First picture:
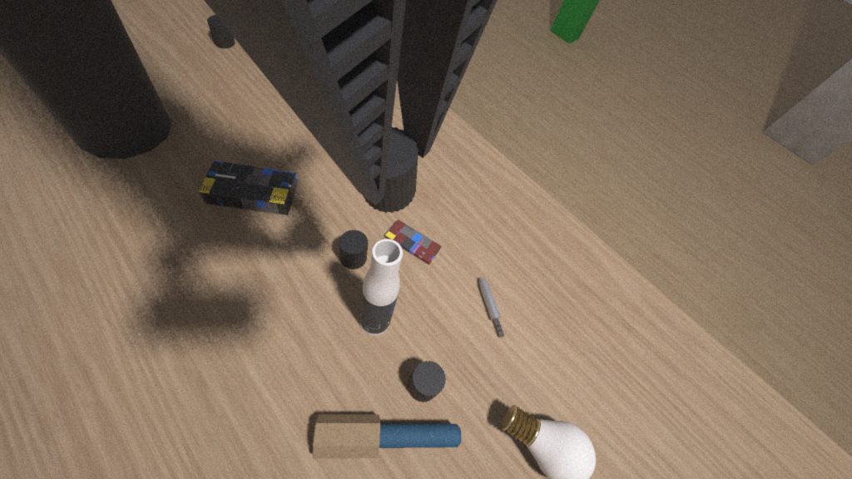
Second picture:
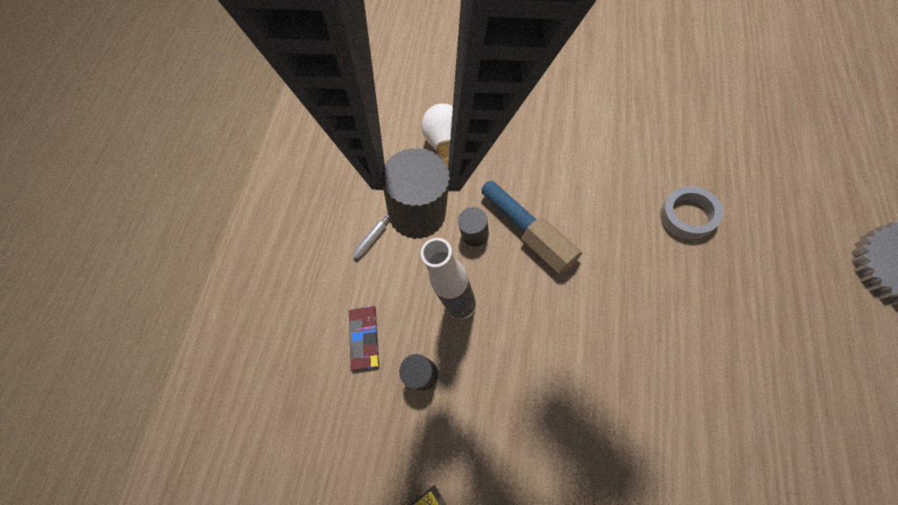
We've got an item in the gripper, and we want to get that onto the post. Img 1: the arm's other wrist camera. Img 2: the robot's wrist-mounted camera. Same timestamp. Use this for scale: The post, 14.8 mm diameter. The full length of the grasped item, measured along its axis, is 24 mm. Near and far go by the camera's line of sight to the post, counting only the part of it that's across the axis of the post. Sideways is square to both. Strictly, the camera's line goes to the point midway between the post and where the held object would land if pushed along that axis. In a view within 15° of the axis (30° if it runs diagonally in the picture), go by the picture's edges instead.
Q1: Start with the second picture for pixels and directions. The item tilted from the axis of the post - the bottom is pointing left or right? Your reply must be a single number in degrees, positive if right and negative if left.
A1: -11

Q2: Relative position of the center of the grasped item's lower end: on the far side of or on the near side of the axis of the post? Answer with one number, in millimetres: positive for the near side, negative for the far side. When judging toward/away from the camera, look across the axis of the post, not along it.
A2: 3.7

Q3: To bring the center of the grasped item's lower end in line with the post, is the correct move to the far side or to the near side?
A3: far side
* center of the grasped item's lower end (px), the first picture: (389, 188)
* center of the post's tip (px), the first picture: (387, 251)
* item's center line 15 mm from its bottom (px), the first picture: (387, 166)
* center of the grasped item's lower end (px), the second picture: (417, 213)
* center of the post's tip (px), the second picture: (435, 252)
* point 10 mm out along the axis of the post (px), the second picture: (431, 243)
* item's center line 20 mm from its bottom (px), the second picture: (415, 182)
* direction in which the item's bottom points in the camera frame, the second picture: [-0.04, 0.39, 0.92]
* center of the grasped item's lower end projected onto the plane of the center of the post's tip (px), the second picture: (439, 258)
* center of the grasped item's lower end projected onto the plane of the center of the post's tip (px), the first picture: (380, 249)
